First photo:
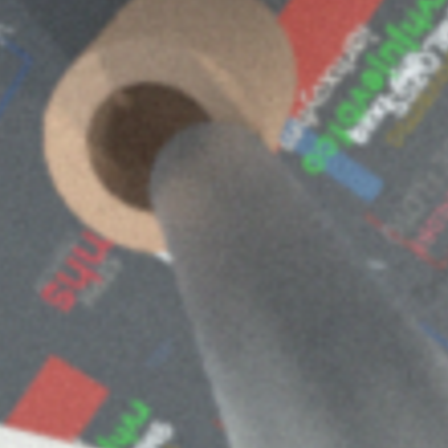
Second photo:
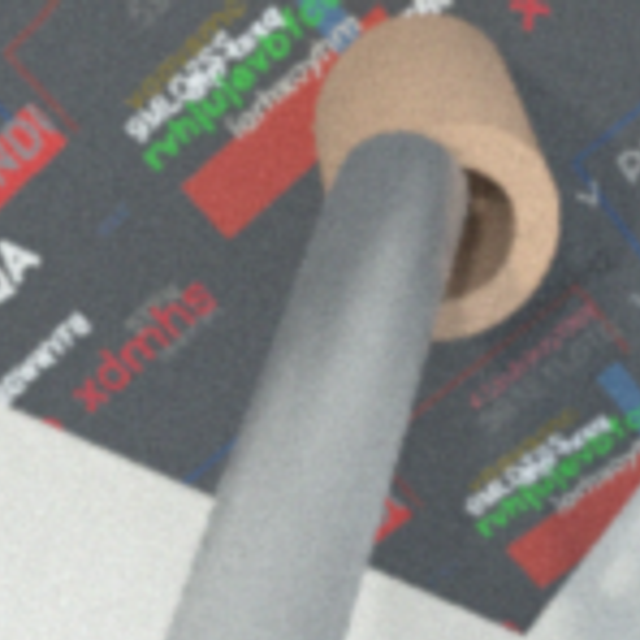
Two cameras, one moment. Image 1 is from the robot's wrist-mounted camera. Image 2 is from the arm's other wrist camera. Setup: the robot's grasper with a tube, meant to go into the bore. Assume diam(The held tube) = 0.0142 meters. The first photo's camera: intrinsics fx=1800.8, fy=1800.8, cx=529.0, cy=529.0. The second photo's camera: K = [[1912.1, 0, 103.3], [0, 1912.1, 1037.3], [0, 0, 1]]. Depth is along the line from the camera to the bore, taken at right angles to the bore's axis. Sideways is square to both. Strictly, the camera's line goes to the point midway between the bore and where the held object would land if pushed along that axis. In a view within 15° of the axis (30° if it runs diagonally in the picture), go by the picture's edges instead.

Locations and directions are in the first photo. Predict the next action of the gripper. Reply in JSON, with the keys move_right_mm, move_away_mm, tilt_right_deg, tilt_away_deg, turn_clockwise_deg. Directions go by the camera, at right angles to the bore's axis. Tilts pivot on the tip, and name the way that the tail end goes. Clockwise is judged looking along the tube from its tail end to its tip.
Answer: {"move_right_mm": -7.7, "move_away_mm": 0.4, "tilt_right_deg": -7, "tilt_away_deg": 15, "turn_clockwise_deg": 0}
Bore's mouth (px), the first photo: (154, 149)
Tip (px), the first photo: (217, 189)
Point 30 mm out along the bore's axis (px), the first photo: (95, 243)
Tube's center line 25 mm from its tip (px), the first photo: (240, 230)
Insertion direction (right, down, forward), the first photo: [0.00, -0.48, 0.88]
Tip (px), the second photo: (399, 198)
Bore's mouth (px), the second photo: (448, 236)
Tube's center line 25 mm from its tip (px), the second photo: (356, 329)
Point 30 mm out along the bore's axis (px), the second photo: (489, 371)
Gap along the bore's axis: 2.2 mm
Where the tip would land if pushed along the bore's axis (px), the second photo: (397, 189)
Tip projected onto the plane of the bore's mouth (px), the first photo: (220, 183)
